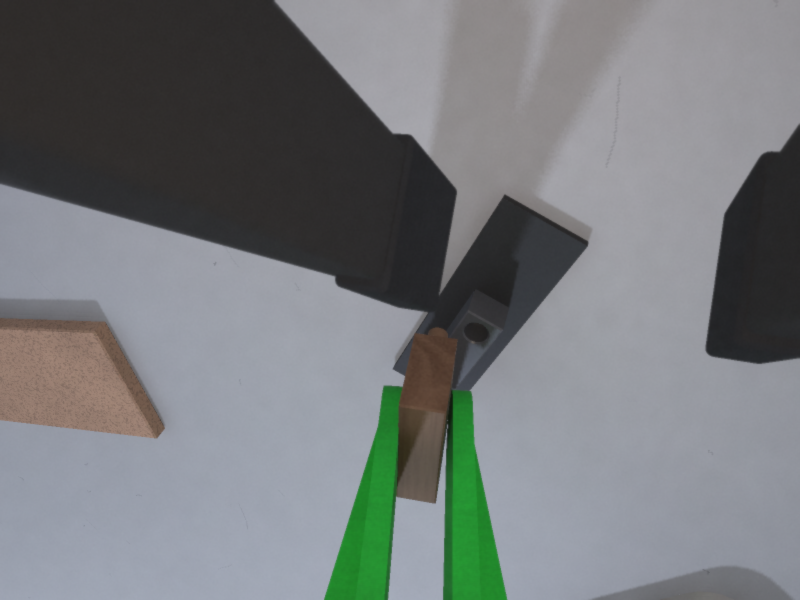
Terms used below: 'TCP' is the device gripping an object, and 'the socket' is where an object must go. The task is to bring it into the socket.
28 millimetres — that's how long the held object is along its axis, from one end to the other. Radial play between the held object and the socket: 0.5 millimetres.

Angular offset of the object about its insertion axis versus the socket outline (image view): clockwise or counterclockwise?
counterclockwise
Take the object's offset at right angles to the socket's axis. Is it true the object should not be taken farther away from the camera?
Yes
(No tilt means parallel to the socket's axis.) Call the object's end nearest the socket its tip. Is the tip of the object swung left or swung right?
It's swung left.
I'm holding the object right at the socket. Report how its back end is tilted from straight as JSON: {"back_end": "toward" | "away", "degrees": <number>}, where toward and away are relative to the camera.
{"back_end": "away", "degrees": 4}
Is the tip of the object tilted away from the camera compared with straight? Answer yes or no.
no
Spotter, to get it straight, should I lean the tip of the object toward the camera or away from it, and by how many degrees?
Away from the camera, 4°
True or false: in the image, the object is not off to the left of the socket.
False
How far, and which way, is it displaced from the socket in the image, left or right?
4.2 mm left
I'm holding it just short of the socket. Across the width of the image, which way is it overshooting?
To the left.
